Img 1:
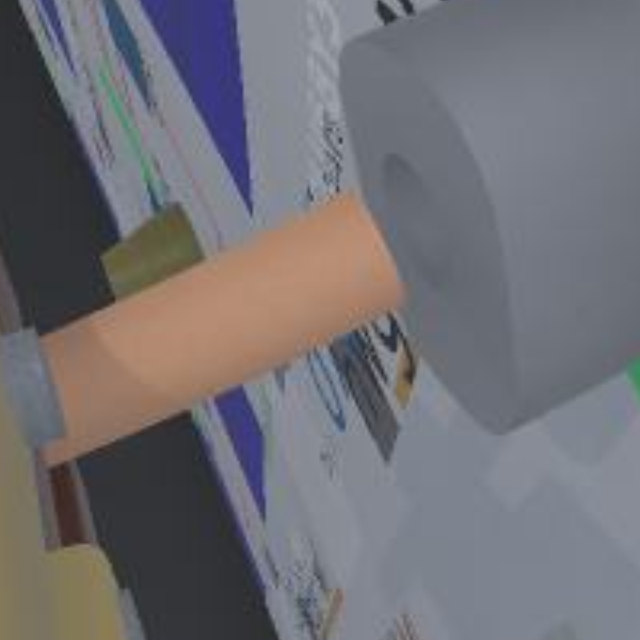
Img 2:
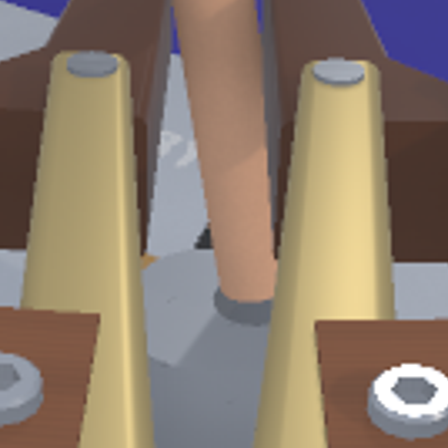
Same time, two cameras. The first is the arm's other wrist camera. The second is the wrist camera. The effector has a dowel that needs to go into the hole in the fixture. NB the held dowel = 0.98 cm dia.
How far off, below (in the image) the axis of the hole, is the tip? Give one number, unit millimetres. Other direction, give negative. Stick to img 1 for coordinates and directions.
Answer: +0.5
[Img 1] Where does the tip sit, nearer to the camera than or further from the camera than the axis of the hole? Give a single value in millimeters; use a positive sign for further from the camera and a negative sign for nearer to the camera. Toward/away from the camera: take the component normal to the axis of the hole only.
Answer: -1.0
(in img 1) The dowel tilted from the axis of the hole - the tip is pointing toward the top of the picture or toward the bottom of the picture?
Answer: Up
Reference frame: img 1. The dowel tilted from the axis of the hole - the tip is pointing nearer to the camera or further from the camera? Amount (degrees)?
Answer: 10° nearer
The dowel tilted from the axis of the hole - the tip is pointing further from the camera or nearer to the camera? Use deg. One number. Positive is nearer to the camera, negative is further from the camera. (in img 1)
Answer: +10
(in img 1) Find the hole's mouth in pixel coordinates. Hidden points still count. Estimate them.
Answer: [415, 222]
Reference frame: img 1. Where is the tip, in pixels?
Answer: [378, 245]
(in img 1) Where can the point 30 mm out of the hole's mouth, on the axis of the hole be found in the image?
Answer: [51, 370]
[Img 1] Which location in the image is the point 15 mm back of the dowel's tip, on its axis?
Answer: [201, 333]
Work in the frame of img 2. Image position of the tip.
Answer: [257, 281]
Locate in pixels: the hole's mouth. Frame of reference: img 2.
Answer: [256, 299]
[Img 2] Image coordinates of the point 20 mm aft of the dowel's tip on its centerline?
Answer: [235, 144]
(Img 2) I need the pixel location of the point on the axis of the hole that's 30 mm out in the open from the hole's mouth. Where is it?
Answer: [259, 102]
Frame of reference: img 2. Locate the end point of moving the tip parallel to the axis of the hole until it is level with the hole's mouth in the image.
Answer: [257, 304]
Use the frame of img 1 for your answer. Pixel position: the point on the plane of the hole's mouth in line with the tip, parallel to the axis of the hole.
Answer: [421, 226]
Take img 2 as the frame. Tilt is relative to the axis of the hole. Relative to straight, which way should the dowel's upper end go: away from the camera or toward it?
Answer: Its upper end should go toward the camera.
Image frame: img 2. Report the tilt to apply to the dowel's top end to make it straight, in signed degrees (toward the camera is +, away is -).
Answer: +7°
